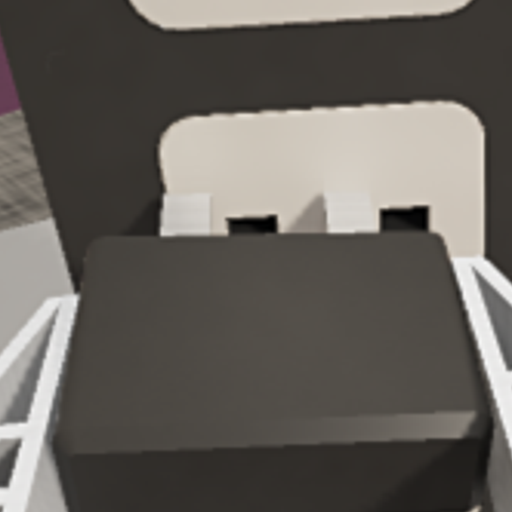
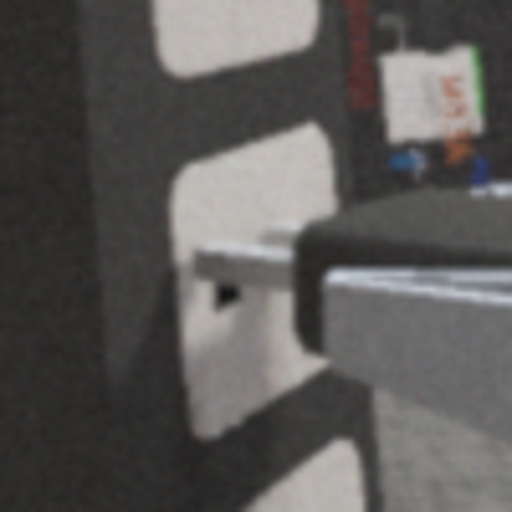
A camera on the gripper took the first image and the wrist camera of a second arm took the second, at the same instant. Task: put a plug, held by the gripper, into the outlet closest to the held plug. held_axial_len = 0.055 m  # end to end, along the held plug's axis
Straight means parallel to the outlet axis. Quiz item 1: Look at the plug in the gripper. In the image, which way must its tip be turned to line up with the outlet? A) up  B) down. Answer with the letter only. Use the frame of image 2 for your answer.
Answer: B

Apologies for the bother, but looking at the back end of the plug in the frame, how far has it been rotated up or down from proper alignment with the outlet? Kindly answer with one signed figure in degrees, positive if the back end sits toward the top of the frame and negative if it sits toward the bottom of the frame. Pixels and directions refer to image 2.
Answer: -2.3°

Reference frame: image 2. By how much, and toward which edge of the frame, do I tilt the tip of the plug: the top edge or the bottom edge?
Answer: 2.3° toward the bottom edge

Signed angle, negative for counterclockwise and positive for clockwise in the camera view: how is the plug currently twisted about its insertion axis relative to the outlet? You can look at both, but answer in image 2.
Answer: 5.4°

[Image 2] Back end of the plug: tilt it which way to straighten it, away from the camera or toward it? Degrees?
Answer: Toward the camera, 4.2°

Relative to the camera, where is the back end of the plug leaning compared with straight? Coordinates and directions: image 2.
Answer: Away from the camera

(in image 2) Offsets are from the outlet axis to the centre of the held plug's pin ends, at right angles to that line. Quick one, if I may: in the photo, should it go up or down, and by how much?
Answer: Down, 3 mm

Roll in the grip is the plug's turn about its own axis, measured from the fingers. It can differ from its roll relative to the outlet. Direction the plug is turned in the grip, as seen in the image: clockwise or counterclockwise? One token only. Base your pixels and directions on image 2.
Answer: clockwise

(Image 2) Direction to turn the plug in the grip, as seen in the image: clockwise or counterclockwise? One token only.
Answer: counterclockwise

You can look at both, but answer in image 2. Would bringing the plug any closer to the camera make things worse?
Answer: Yes

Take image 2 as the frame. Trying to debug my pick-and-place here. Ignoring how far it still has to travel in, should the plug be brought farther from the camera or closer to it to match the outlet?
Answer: Farther

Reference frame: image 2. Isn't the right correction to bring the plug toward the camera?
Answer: No
